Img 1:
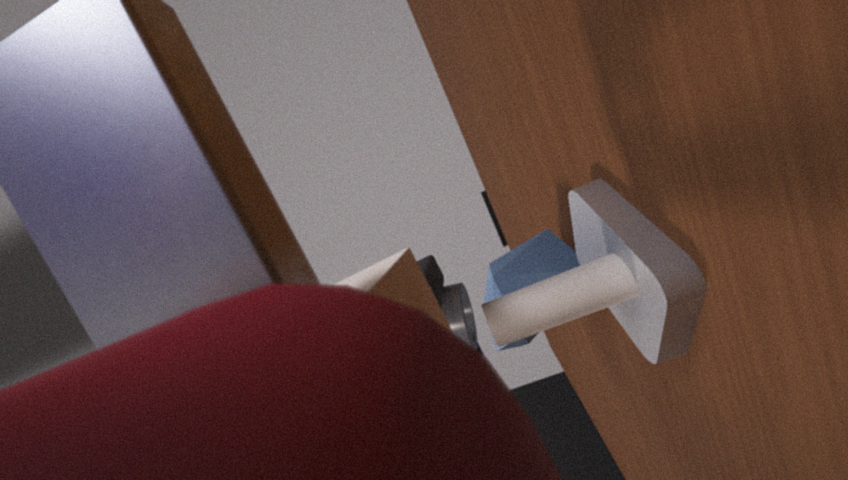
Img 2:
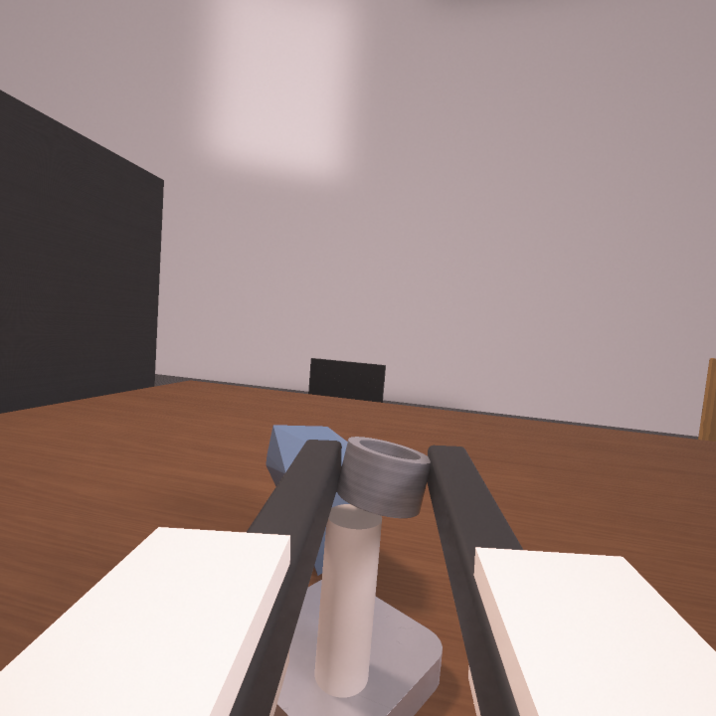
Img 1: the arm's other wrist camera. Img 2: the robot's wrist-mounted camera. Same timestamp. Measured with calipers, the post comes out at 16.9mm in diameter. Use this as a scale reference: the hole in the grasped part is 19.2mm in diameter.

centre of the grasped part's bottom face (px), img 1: x=469, y=315
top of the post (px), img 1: x=490, y=325
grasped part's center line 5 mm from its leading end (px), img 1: x=456, y=317
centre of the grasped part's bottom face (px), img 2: x=377, y=500
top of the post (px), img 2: x=354, y=515
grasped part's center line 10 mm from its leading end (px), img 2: x=385, y=467
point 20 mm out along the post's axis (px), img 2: x=359, y=451
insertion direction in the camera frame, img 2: [-0.08, 0.99, 0.07]
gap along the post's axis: 0.6 cm
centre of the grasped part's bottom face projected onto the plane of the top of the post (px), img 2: x=376, y=518
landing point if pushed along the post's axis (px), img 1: x=483, y=310

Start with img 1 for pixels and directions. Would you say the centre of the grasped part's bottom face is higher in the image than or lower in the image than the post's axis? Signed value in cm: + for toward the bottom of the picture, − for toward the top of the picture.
-0.6

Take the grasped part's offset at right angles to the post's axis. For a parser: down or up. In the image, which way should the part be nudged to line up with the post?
down

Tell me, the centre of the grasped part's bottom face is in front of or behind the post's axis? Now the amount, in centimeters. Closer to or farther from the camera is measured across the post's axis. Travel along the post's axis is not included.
0.3 cm in front

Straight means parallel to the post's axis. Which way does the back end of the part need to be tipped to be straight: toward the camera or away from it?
The back end needs to be tipped toward the camera.

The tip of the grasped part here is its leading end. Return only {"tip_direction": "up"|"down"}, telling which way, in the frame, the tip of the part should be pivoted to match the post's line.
{"tip_direction": "up"}

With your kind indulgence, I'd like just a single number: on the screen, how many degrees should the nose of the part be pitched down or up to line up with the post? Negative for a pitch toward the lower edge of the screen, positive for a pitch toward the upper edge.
+10°

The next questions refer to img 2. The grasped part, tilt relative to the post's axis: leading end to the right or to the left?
left

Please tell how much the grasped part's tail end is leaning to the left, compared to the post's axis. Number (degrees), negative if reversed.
-9
